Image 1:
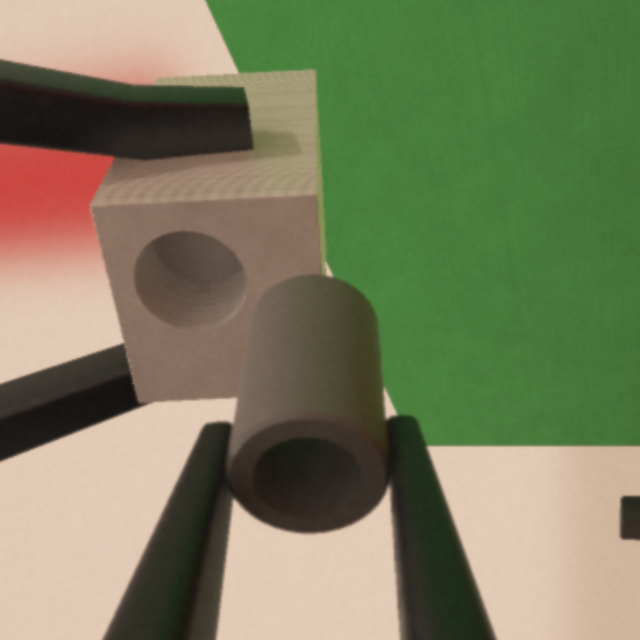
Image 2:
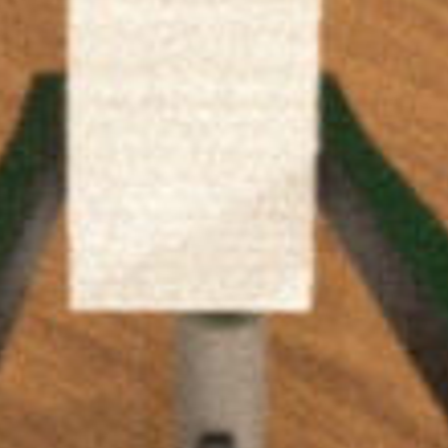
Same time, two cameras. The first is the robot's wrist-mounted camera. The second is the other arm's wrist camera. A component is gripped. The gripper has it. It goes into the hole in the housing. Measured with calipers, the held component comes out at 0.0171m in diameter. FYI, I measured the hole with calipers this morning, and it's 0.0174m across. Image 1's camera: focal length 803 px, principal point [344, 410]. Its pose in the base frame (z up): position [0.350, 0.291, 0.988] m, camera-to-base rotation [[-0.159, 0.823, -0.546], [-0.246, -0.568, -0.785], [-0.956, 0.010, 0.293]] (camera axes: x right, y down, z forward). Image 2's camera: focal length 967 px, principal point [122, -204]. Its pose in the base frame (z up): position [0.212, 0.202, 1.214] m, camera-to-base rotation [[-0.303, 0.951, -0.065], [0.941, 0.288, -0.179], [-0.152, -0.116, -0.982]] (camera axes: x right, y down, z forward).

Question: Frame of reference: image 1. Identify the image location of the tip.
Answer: [314, 332]
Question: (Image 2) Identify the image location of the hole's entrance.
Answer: [213, 259]
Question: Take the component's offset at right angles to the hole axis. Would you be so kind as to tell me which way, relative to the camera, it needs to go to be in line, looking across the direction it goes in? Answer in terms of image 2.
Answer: Toward the camera
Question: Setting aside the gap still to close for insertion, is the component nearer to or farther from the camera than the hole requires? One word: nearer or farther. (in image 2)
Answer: farther
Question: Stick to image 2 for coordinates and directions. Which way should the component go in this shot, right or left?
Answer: It should go left.
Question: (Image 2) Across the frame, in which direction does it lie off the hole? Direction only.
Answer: right
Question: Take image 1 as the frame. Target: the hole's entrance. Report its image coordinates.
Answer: [190, 282]
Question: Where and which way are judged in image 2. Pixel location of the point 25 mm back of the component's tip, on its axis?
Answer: [220, 422]
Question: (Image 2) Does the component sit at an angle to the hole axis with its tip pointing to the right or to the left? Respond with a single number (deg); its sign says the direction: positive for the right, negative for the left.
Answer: -1
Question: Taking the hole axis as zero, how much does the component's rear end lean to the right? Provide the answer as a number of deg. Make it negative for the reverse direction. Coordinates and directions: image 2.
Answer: 1
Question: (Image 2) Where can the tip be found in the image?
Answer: [220, 300]
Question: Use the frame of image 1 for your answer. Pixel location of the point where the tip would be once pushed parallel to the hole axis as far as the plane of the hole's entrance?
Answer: [314, 257]
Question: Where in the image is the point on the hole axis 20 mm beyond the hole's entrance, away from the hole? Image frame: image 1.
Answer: [173, 355]
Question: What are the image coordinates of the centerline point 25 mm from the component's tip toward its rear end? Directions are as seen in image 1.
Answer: [309, 457]
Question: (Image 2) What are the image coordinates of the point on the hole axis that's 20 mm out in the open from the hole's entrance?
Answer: [212, 369]
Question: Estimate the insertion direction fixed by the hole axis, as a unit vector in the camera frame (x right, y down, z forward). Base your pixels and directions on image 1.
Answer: [-0.03, -0.62, 0.79]
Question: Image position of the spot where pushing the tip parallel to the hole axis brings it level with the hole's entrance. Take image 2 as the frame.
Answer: [222, 194]
